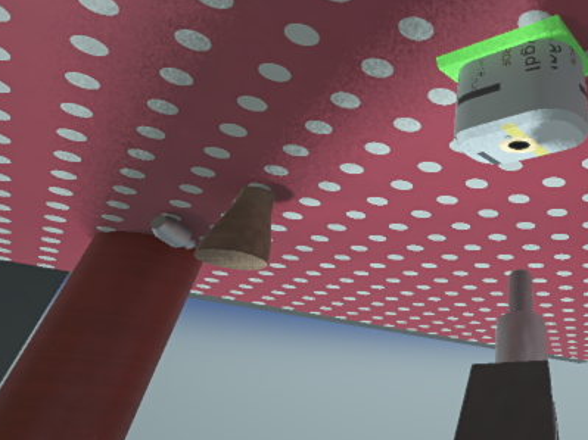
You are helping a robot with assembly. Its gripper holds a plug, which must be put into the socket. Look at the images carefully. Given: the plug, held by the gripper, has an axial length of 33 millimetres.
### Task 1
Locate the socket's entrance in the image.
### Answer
(518, 145)

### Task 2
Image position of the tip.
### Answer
(520, 273)

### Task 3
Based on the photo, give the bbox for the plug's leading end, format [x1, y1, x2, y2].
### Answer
[512, 268, 528, 278]

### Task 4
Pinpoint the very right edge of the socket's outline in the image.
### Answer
(530, 144)

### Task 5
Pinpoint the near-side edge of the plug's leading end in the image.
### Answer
(520, 268)

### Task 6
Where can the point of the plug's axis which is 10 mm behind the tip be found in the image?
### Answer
(520, 319)

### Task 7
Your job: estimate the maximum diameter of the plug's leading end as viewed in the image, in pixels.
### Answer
17

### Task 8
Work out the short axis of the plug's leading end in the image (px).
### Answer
10

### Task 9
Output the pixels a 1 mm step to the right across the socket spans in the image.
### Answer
3.7

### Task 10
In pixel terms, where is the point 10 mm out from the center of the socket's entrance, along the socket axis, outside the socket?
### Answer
(519, 182)

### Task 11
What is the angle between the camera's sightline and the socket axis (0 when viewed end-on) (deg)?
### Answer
66

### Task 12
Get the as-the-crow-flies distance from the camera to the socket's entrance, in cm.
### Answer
13.1 cm

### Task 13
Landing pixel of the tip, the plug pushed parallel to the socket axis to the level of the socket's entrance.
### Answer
(518, 146)

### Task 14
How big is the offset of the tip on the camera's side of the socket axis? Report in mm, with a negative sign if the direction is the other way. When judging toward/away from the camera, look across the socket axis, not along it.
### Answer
-0.7

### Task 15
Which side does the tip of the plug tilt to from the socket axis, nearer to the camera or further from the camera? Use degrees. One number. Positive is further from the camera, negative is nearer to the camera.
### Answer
22

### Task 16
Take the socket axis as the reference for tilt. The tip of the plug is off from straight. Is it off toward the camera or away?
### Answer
away
